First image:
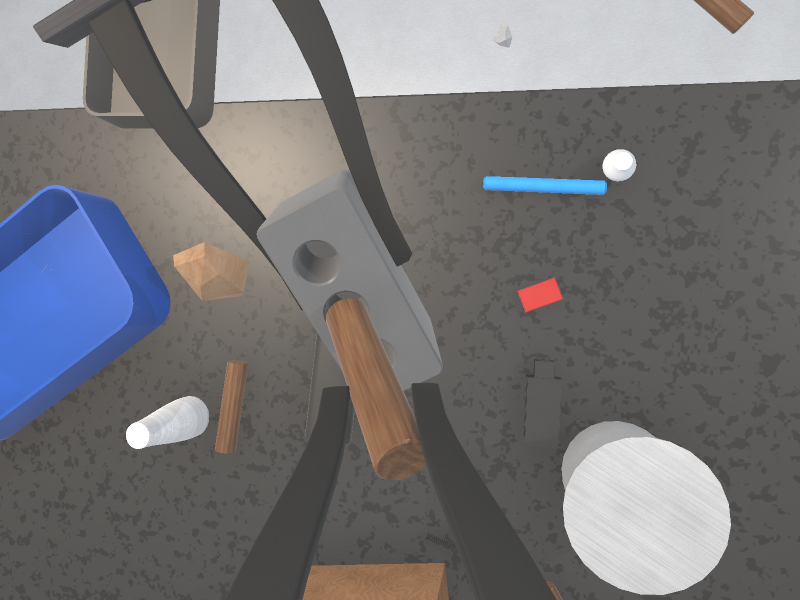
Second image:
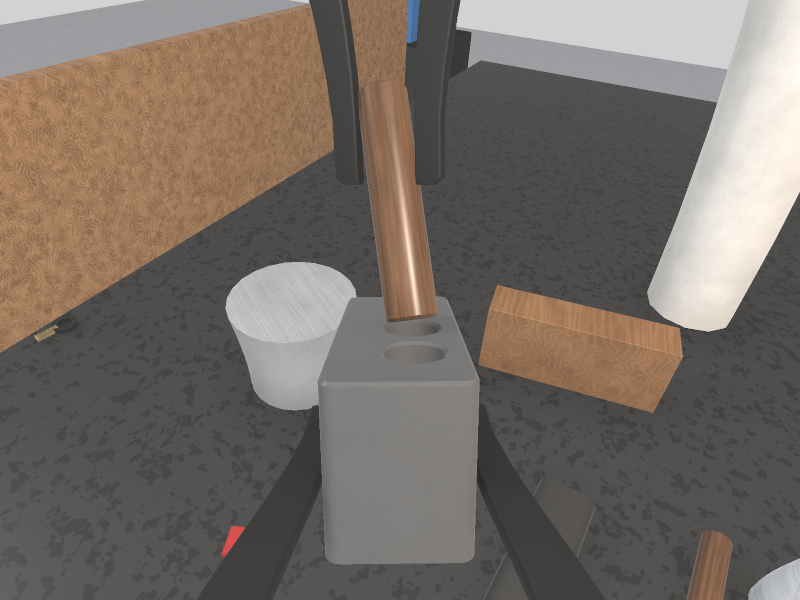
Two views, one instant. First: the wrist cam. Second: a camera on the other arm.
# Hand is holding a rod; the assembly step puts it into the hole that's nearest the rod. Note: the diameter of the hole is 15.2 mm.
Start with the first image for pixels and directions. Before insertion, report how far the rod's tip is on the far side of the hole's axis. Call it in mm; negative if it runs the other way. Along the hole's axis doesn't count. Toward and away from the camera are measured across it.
0
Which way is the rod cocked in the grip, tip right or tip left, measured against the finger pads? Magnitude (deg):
14° left
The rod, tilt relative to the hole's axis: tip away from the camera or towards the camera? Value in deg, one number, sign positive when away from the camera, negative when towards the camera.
-10
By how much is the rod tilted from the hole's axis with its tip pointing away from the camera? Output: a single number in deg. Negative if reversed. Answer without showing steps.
-10
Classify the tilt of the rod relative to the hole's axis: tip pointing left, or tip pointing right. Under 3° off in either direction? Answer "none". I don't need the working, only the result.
Left
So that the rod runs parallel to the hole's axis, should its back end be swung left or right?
Left
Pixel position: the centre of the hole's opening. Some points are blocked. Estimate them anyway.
(346, 312)
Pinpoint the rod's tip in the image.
(346, 315)
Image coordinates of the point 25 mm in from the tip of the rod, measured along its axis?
(363, 359)
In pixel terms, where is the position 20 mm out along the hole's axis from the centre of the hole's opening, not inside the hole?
(343, 336)
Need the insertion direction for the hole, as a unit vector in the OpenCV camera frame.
[-0.05, -0.36, 0.93]
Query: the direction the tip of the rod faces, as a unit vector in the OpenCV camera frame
[-0.30, -0.53, 0.79]
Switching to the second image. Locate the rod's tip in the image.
(412, 319)
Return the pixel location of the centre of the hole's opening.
(412, 327)
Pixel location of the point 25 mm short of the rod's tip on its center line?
(400, 232)
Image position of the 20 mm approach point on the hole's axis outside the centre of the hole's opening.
(412, 257)
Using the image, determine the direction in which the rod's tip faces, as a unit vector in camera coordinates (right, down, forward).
[0.13, 0.99, -0.08]
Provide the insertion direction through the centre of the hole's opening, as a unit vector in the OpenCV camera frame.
[0.01, 0.97, 0.23]
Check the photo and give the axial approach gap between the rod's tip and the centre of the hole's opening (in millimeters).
2
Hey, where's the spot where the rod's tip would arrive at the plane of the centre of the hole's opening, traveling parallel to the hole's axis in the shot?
(412, 327)
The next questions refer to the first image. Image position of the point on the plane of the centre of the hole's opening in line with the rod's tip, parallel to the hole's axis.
(346, 312)
